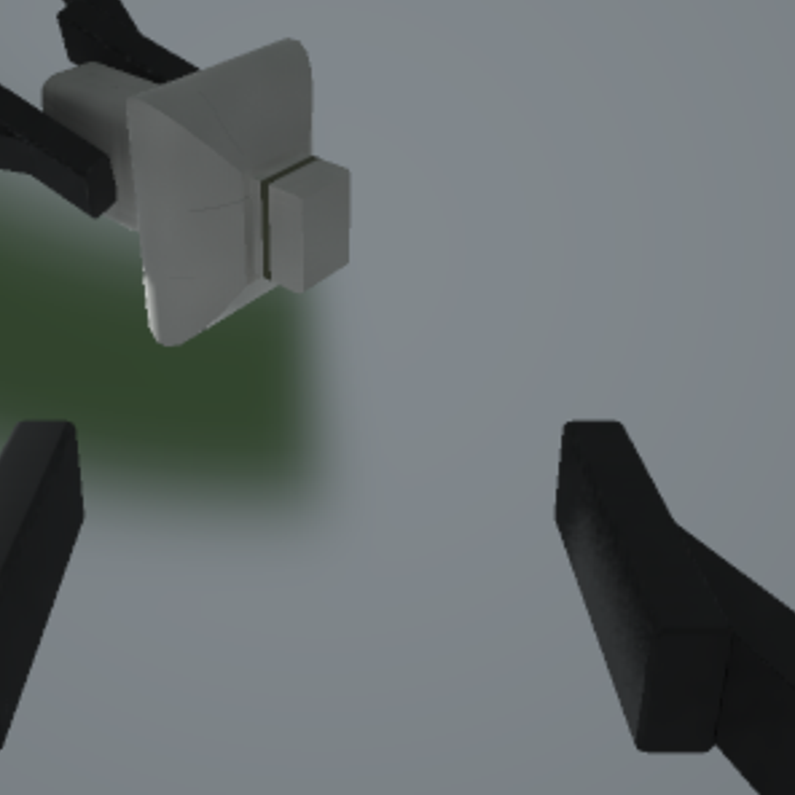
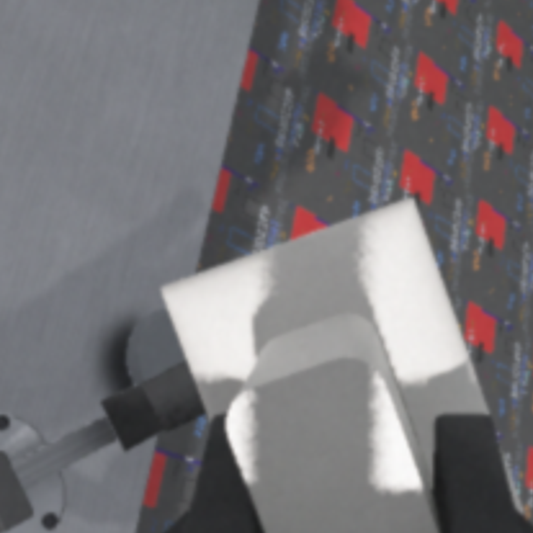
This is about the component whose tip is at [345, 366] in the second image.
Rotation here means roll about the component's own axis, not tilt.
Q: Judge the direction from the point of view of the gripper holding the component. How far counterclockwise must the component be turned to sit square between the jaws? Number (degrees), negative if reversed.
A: -20

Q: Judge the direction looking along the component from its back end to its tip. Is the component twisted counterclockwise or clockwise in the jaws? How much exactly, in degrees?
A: Counterclockwise, 20 deg
